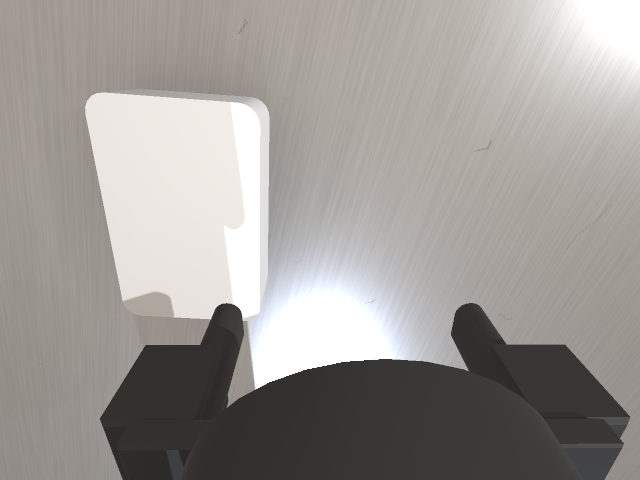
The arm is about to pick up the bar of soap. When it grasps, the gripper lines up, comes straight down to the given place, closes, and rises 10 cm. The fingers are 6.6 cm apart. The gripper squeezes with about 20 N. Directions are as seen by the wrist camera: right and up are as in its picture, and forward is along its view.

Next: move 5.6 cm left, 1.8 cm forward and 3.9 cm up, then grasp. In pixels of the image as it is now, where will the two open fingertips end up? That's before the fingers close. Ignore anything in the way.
[101, 204] and [280, 204]

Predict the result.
It's held firmly, and lifts cleanly.

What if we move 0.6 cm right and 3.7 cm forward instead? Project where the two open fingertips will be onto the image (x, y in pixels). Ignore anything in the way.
[276, 300] and [432, 300]

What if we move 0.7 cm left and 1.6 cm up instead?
[222, 270] and [429, 270]

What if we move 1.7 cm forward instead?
[255, 309] and [434, 309]
